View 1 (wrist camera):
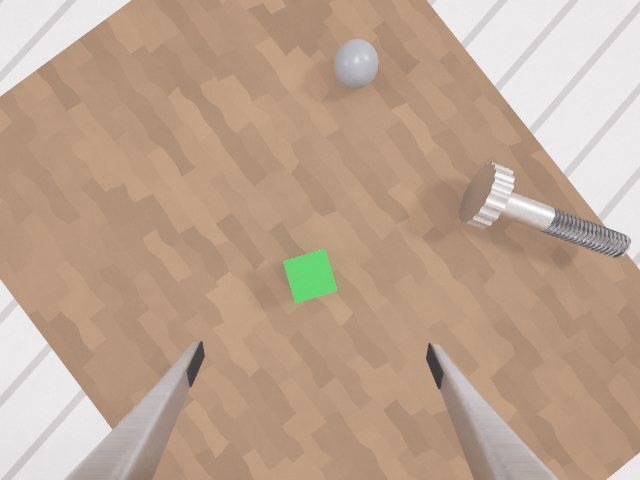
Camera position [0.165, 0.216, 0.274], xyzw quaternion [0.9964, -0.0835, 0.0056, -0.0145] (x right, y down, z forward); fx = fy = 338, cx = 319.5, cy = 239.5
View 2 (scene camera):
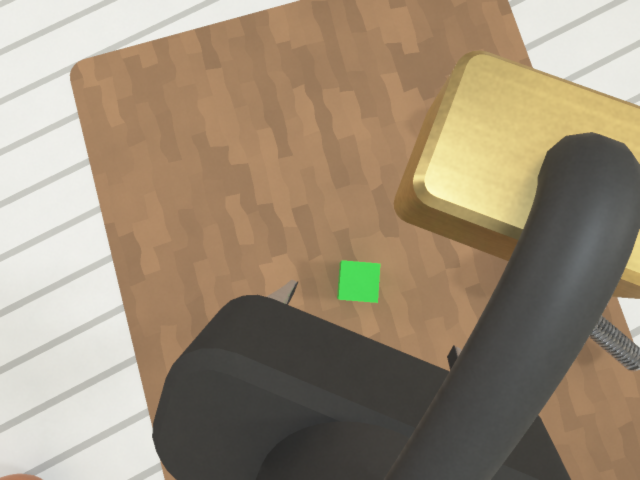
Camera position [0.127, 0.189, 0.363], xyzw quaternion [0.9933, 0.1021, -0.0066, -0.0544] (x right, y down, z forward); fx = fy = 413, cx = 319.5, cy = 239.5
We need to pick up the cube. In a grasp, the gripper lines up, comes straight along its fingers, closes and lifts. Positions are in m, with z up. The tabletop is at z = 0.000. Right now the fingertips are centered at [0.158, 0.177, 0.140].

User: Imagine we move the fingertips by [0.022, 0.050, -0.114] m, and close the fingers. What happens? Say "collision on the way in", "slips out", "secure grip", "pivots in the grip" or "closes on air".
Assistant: closes on air

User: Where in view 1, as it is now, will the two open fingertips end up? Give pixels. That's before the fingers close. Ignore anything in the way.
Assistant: [275, 230] and [394, 232]
